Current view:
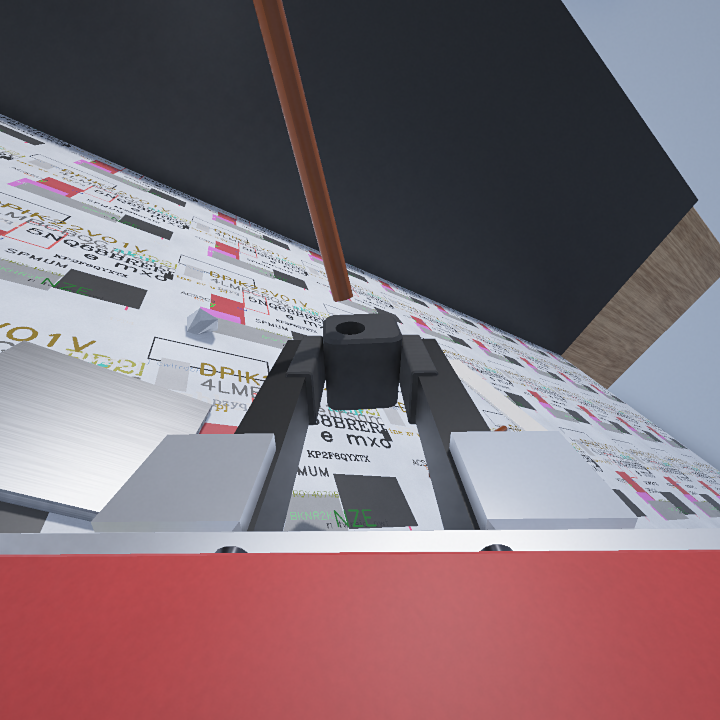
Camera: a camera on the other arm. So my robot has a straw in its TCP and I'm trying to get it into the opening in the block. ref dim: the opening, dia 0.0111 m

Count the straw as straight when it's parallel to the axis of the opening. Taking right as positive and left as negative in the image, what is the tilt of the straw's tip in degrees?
12.7°
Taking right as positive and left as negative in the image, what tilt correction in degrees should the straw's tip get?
-12.7°
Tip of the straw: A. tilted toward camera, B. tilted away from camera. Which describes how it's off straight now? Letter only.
A
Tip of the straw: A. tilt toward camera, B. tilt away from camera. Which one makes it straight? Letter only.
B
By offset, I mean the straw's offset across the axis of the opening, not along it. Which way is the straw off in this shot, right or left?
It's off to the left.
